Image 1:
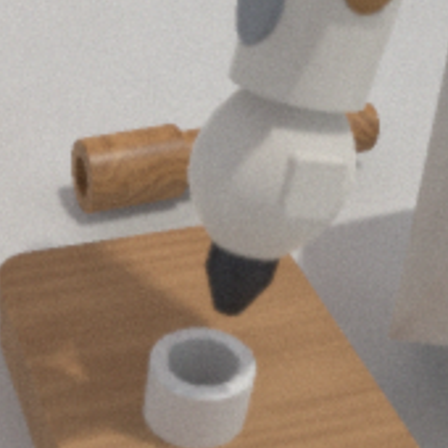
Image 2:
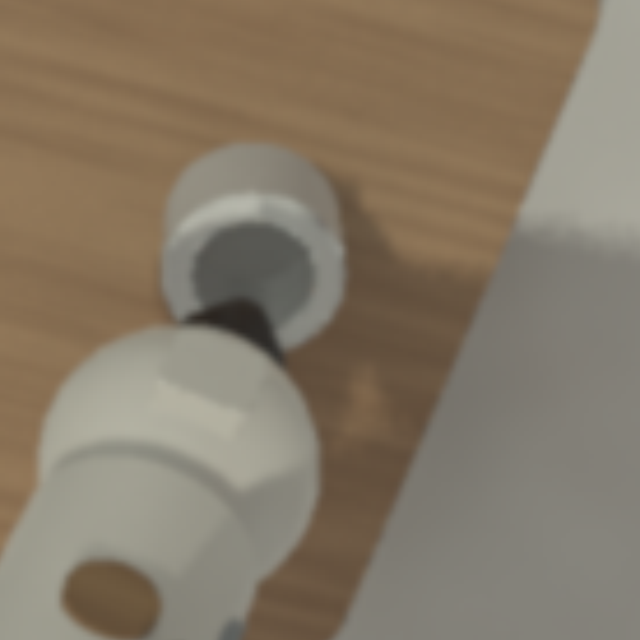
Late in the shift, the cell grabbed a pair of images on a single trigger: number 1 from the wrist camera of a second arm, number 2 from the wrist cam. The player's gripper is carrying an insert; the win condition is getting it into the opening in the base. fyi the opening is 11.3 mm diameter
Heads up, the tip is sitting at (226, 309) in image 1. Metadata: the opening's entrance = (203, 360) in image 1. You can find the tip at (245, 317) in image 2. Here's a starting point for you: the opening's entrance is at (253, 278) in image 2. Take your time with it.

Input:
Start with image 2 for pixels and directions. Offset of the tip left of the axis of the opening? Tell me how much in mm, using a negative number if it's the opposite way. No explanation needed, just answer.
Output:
0.8

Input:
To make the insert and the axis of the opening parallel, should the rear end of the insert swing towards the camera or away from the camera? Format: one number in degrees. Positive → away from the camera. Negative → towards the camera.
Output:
-6.2

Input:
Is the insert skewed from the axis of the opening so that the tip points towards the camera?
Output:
yes

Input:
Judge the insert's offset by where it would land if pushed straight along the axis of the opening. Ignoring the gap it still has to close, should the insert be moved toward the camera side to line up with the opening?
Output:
No

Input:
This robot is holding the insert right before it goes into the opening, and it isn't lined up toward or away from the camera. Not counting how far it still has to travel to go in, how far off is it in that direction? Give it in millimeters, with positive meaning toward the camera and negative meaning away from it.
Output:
+2.2 mm

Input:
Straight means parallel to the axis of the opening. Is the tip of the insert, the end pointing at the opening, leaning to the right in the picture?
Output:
Yes

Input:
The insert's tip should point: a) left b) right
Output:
a
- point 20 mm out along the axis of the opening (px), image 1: (222, 251)
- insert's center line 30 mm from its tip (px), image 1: (295, 91)
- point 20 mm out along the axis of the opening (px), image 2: (256, 394)
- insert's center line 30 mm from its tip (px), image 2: (141, 548)
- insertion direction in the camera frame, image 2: [0.02, -0.48, 0.87]
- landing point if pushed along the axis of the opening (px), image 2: (243, 256)
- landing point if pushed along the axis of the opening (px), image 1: (215, 367)

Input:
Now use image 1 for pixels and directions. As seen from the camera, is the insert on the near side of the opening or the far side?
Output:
near
